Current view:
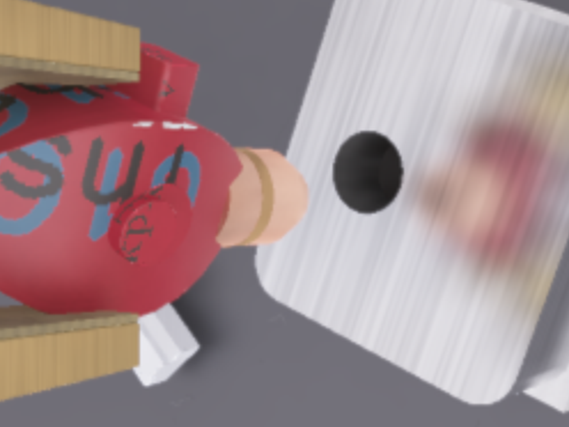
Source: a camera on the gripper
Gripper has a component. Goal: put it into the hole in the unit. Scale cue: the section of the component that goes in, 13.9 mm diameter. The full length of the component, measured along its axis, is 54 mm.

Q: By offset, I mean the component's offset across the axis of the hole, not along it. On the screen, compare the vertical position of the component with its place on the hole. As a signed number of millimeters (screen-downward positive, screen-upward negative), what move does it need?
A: -4.1 mm

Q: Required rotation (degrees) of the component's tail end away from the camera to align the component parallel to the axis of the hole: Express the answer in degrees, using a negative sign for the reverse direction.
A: -6.2

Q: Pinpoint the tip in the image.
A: [285, 196]

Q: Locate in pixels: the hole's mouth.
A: [367, 172]

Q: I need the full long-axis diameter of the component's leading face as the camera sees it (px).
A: 61 px

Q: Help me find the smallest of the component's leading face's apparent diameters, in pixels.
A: 45 px

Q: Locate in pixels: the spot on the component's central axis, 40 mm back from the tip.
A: [60, 197]

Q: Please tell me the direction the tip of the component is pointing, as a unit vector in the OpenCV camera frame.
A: [0.59, 0.00, 0.81]

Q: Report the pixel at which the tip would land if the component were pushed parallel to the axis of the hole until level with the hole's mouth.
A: [367, 196]
